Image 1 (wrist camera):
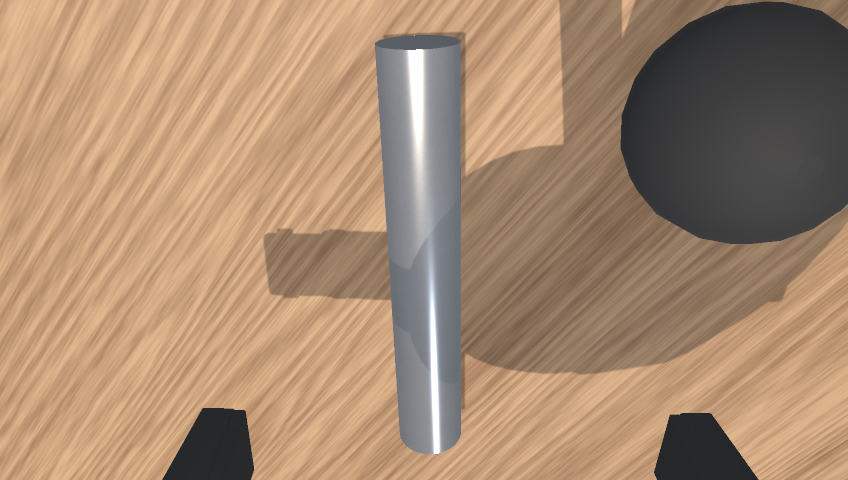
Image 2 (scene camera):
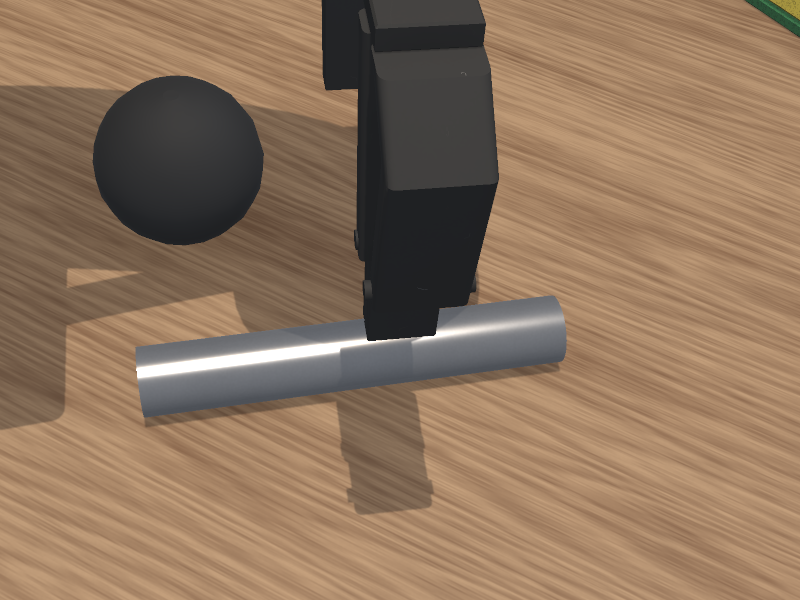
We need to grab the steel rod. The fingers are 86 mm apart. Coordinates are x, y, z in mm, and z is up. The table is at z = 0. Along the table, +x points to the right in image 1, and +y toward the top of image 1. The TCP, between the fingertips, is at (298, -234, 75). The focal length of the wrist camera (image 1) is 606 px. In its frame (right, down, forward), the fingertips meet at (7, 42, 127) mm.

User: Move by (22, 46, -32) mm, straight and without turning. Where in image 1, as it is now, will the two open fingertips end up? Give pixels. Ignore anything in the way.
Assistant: (356, 177) and (742, 183)

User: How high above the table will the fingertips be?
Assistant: 43 mm

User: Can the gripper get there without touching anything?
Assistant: No.
